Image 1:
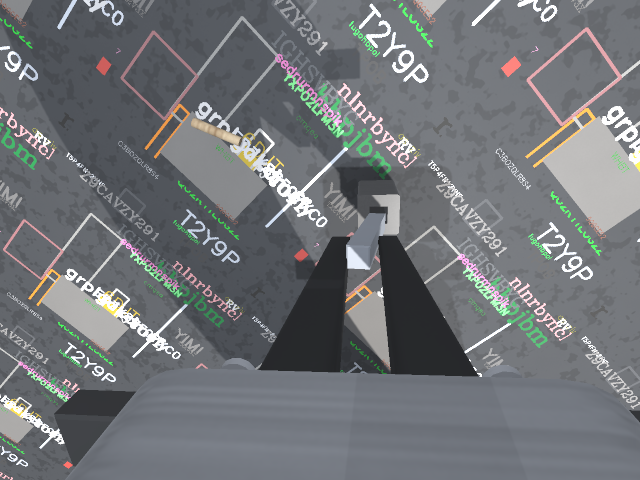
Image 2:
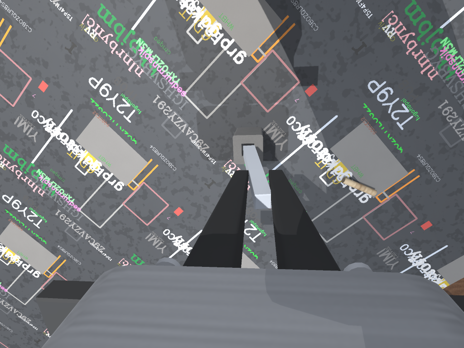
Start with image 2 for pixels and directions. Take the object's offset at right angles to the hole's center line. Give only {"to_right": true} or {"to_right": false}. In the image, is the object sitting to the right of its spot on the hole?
{"to_right": true}
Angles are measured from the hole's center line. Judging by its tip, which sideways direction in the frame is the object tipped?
Left
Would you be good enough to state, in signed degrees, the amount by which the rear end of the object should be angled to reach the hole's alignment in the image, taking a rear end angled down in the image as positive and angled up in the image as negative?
-7.1°
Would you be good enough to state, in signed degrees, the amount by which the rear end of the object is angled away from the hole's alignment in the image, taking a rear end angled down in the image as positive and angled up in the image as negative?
+7.1°
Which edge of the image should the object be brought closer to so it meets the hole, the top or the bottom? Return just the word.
bottom
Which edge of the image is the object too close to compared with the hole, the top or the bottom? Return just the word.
top
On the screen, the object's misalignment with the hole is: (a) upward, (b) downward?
(a) upward
